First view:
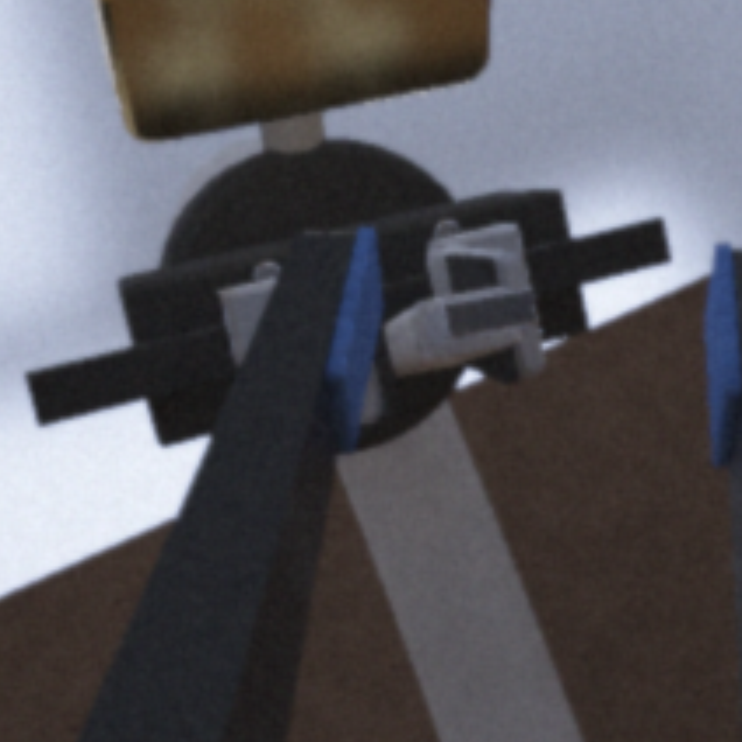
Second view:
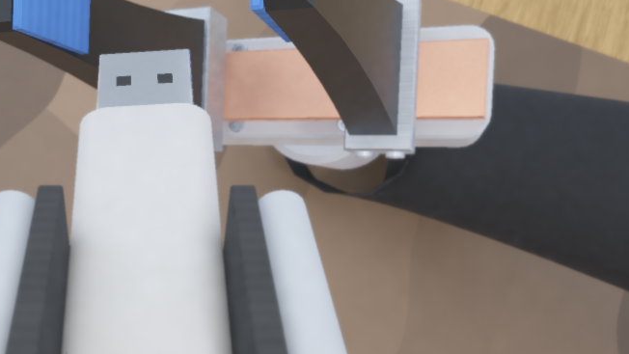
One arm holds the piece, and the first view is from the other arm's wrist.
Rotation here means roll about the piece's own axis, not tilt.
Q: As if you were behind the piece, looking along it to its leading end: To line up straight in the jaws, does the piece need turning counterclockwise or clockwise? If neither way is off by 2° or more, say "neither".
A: Clockwise
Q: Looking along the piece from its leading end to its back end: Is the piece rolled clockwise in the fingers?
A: Yes
